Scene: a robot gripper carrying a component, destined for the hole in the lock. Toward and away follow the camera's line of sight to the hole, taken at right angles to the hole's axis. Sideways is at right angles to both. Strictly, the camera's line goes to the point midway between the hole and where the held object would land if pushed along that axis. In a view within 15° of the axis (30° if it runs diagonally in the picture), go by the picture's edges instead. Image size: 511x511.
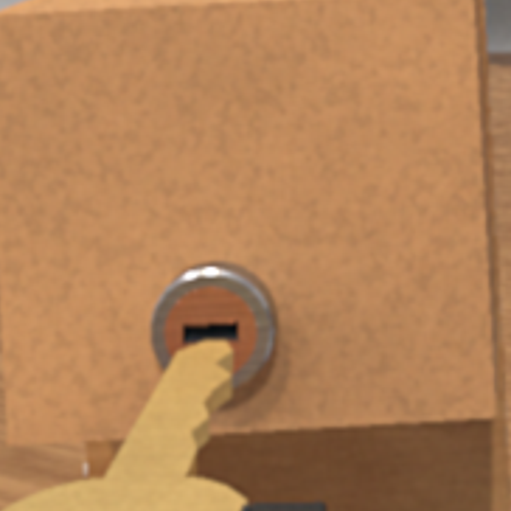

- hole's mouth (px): (210,332)
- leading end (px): (216,350)
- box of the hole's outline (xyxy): [182, 321, 239, 344]
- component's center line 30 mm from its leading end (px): (148,483)
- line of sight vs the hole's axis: 27°
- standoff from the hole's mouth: 3.00 cm
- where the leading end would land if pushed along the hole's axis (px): (263,262)
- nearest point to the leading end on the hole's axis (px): (152,435)
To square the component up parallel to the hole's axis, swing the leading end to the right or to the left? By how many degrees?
right, 1°
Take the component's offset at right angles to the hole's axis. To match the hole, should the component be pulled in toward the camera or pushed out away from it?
Pushed out
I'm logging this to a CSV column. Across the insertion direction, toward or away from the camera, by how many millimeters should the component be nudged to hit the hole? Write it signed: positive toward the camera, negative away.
-13.5
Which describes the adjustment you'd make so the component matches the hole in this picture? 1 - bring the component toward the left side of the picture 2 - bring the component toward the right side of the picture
1
